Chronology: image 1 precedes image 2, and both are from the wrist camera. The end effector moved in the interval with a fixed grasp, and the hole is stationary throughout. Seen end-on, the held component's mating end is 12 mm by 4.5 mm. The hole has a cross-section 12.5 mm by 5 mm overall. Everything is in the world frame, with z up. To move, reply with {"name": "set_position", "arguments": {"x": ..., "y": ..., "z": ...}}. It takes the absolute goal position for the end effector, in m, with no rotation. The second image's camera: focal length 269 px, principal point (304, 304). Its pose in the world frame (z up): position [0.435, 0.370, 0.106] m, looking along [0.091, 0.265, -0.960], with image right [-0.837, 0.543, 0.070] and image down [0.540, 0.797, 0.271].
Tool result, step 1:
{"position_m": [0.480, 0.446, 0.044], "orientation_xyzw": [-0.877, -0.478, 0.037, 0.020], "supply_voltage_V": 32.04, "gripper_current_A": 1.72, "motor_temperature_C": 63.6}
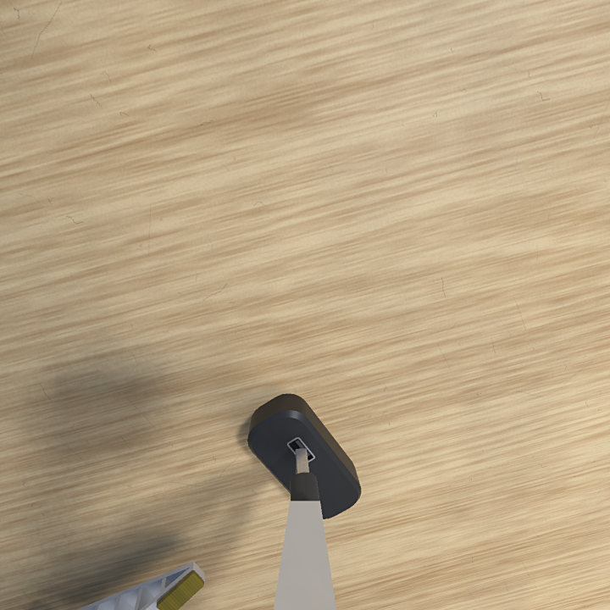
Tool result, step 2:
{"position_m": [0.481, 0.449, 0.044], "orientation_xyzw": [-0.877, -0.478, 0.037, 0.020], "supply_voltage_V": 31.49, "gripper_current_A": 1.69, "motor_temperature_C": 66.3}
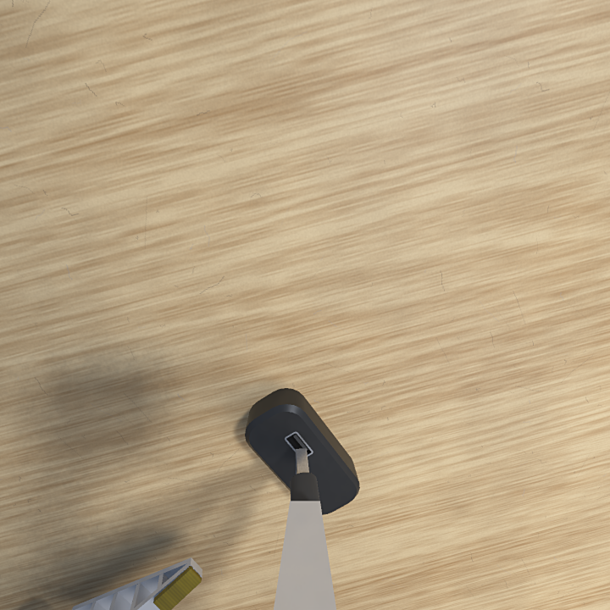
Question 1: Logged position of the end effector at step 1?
[0.480, 0.446, 0.044]

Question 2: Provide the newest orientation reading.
[-0.877, -0.478, 0.037, 0.020]

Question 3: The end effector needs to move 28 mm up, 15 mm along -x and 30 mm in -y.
{"name": "set_position", "arguments": {"x": 0.466, "y": 0.419, "z": 0.072}}
